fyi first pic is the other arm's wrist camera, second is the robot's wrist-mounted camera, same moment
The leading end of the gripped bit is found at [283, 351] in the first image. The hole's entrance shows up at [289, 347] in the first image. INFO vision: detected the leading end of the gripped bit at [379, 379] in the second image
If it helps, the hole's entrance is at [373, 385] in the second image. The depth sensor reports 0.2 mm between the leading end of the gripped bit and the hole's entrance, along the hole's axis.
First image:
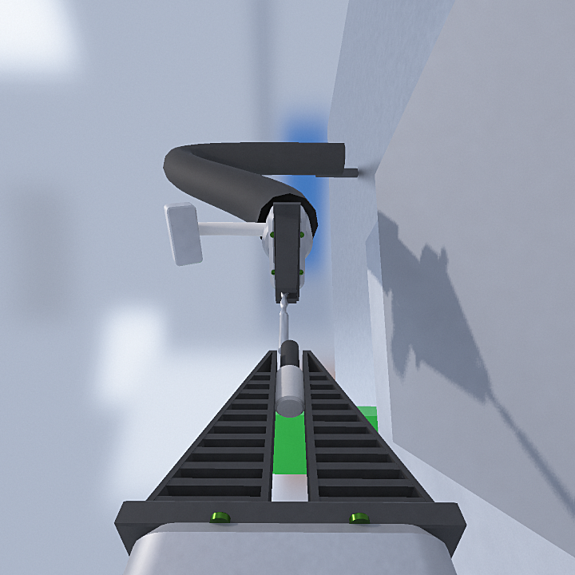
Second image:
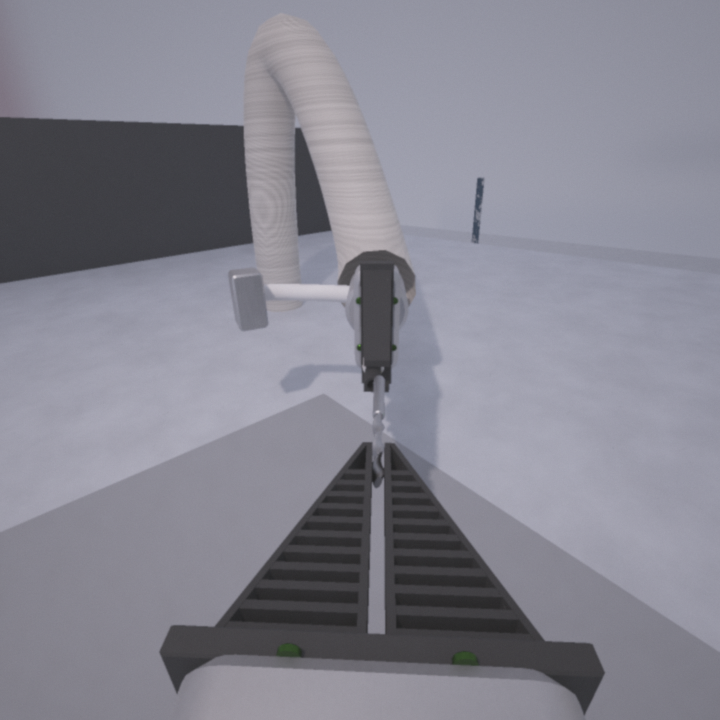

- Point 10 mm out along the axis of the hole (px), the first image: [289, 335]
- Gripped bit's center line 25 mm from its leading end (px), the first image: [284, 323]
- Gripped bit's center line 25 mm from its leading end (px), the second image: [378, 407]
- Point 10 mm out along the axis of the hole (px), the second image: [372, 395]
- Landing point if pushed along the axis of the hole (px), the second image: [379, 379]
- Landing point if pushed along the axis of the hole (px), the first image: [283, 352]
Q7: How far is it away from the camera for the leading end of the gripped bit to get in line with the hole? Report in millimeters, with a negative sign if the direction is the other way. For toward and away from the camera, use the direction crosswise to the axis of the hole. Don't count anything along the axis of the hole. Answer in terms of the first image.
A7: -3.0
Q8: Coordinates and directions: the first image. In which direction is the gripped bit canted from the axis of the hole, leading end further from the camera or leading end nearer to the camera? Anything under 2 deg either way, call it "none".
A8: none
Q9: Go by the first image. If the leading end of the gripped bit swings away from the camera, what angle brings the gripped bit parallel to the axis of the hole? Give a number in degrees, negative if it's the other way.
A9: -1
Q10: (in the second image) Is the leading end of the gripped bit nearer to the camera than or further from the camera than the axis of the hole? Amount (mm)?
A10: 3.2 mm nearer
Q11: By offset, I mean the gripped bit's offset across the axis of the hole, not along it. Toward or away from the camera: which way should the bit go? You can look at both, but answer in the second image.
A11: Away from the camera
